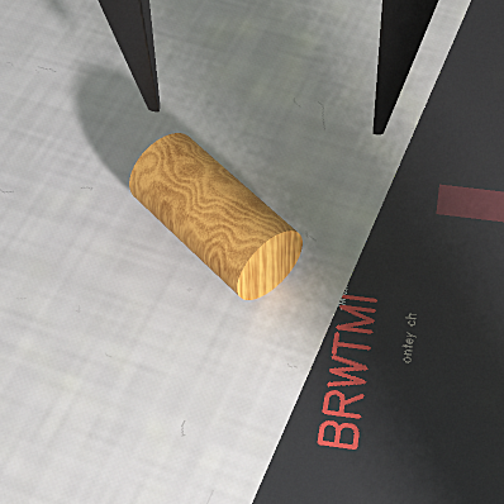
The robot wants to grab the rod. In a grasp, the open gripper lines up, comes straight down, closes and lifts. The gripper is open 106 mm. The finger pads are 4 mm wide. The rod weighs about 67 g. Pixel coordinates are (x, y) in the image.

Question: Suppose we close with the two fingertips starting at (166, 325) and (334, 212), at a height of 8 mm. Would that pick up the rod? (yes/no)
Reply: yes
